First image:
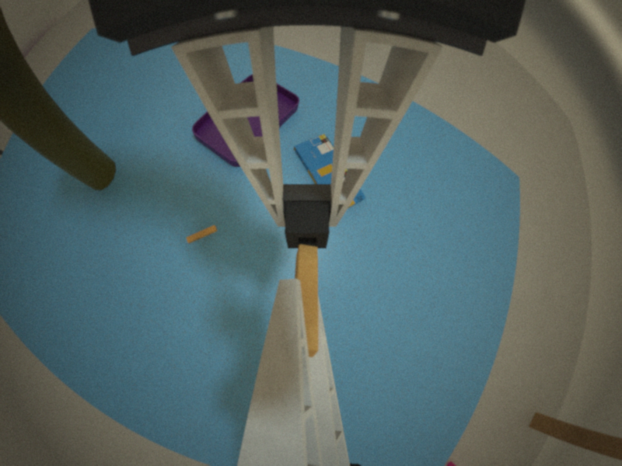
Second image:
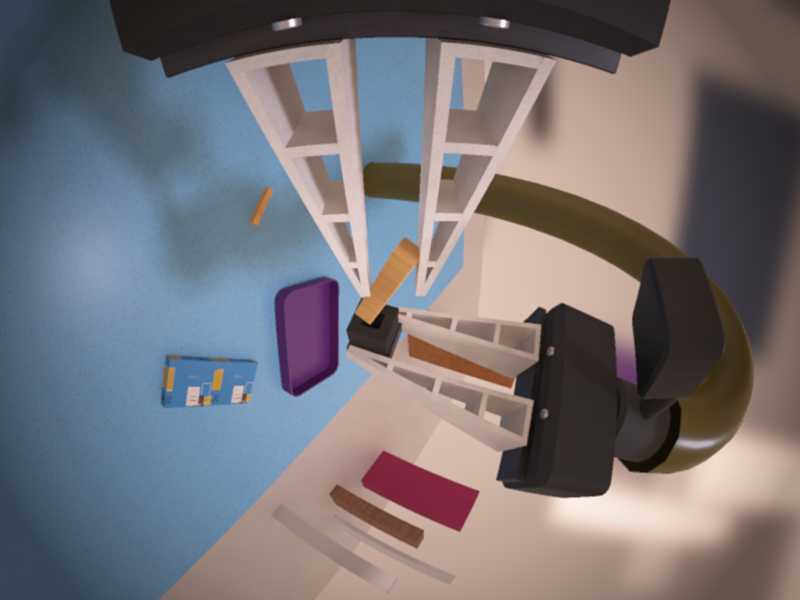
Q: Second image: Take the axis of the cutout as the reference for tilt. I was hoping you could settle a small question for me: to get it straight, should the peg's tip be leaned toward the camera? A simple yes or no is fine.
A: Yes

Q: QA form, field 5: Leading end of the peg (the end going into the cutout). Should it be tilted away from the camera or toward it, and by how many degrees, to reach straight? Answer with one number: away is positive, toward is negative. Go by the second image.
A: -9°

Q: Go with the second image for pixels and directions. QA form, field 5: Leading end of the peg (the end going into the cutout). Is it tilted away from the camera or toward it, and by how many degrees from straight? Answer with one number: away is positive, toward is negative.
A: 9°

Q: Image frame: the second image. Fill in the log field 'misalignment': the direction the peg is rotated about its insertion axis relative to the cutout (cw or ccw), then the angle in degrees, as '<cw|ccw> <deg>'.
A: cw 11

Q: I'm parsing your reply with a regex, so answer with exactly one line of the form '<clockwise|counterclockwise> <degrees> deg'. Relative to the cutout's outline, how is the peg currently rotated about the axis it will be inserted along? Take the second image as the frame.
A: clockwise 11 deg

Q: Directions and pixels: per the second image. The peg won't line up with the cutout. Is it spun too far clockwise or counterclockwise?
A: It's spun 11° too far clockwise.

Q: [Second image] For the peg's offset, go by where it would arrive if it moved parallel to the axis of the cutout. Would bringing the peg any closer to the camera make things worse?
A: No

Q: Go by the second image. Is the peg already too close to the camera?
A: No

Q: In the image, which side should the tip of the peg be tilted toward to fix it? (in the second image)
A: Right

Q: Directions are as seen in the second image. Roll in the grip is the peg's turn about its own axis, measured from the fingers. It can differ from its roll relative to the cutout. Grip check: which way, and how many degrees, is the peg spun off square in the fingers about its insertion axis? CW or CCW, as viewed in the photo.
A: CW 31°

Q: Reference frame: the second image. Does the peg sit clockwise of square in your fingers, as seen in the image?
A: Yes

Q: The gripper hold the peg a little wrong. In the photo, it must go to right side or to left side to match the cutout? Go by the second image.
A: Right side

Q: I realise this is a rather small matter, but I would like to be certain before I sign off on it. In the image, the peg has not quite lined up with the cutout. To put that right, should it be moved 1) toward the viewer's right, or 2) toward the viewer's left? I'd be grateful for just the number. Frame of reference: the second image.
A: 1

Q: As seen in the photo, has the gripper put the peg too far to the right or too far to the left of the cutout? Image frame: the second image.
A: It has put it too far to the left.
